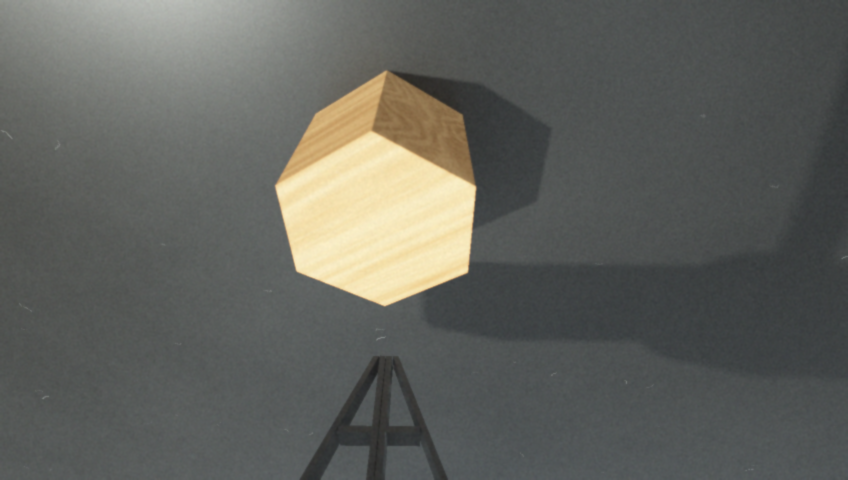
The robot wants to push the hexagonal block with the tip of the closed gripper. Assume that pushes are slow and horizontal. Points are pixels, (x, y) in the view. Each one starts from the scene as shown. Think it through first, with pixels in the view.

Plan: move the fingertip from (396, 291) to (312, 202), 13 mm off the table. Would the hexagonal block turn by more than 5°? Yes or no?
Center of mass: (385, 187)
Looking along the push, its line passes 24 mm left of the center of mass.
Pushing on the left turns it clockwise.
Answer: Yes

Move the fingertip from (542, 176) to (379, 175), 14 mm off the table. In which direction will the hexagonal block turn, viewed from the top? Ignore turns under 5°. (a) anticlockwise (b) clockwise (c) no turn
Center of mass: (385, 187)
The line of the push goes through the center of mass.
That leaves almost no lever to turn it.
Answer: c

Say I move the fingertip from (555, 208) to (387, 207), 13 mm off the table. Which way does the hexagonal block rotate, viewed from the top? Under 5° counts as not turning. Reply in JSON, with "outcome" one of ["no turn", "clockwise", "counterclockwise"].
Center of mass: (385, 187)
Looking along the push, its line passes 11 mm left of the center of mass.
Pushing on the left turns it clockwise.
Answer: {"outcome": "clockwise"}
